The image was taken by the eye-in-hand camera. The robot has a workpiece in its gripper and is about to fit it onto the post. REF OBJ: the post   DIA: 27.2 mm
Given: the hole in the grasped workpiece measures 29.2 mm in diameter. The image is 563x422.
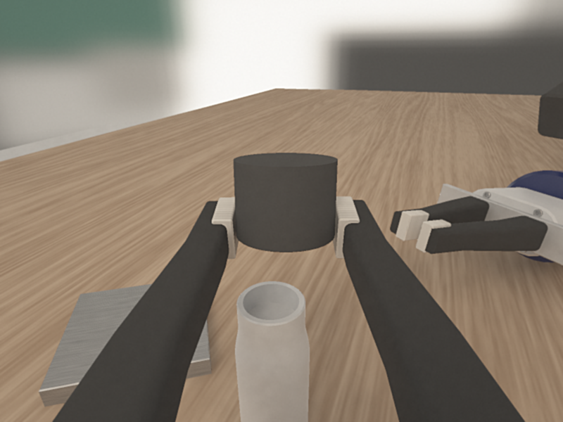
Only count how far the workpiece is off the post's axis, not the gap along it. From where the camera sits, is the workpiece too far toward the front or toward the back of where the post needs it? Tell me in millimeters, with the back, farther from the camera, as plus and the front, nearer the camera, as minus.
-5 mm
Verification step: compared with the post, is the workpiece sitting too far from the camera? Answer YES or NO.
NO
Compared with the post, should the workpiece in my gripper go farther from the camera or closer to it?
It should go farther from the camera.
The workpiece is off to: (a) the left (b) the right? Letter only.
b
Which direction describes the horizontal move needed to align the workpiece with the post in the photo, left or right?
Left
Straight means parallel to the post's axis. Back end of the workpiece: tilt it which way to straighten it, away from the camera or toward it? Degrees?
Toward the camera, 9°
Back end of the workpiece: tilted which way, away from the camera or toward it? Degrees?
Away from the camera, 9°
